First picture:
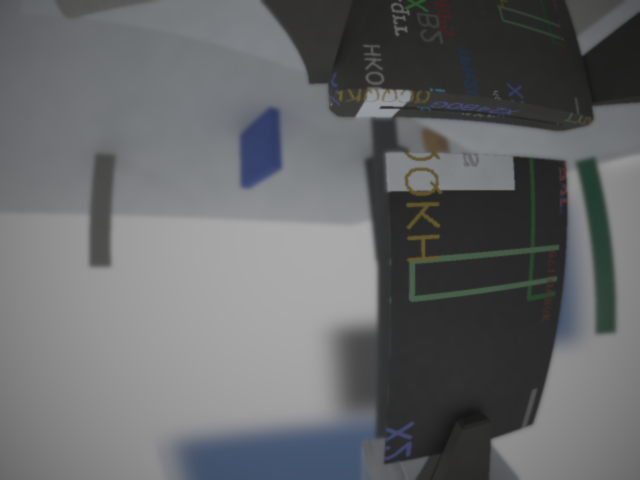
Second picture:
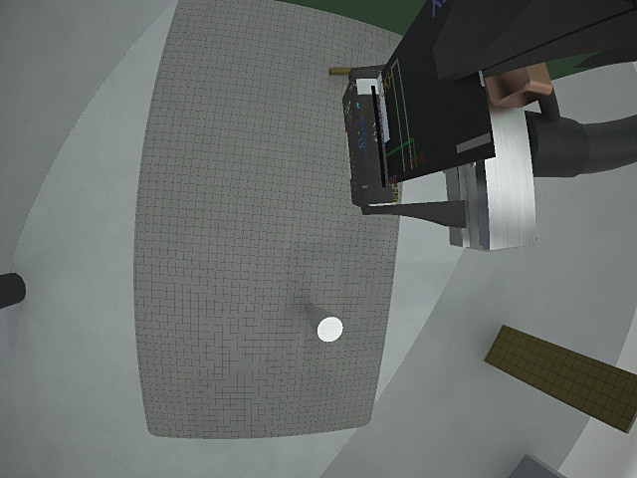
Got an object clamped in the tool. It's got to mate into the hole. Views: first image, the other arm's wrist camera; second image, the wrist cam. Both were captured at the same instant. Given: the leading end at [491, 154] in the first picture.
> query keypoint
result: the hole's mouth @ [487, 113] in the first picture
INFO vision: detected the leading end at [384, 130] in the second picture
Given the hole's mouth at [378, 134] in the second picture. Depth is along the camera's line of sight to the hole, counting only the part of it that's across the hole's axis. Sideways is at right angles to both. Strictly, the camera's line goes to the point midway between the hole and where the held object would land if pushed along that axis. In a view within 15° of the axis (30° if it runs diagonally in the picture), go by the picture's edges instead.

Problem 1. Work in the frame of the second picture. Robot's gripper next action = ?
It's lined up and straight, so slide it straight in.
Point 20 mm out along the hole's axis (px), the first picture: [493, 195]
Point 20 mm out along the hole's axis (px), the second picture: [389, 124]
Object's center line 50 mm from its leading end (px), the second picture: [422, 95]
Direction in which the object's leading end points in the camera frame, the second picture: [-0.06, -0.09, 0.99]
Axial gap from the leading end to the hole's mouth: 10 mm
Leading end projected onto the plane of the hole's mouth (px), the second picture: [378, 134]
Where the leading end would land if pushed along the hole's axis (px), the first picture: [487, 113]
